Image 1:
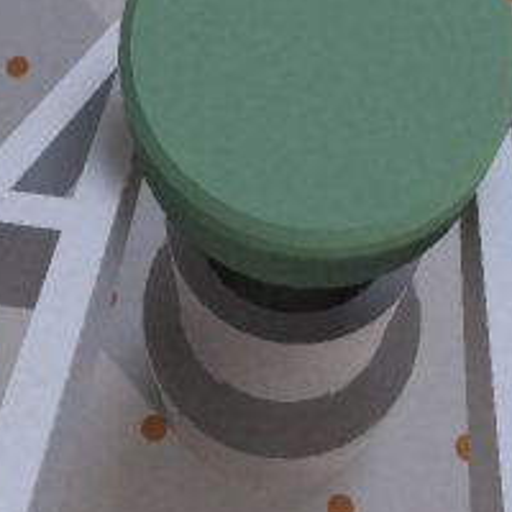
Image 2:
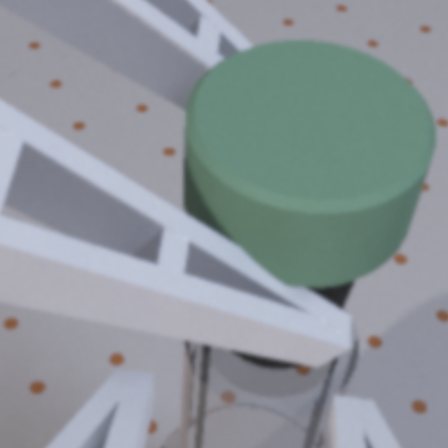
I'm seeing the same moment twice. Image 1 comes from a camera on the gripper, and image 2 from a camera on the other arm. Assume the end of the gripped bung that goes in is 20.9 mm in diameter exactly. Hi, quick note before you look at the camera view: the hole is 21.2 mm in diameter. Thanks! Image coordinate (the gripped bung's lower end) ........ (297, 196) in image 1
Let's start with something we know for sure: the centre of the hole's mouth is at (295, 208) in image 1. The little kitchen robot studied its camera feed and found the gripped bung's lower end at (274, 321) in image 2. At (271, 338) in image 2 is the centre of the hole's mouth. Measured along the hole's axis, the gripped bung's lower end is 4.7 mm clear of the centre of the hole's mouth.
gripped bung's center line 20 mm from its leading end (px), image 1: (306, 133)
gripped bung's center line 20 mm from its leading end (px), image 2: (290, 233)
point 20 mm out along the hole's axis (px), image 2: (286, 256)
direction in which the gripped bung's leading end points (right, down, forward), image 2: [-0.02, 0.61, 0.80]
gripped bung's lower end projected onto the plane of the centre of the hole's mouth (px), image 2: (271, 338)
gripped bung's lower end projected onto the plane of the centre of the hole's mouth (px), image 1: (295, 208)

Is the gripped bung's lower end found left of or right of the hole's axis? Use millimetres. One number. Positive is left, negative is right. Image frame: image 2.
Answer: 0.0

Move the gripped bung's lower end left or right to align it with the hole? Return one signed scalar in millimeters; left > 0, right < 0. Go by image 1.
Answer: 0.0
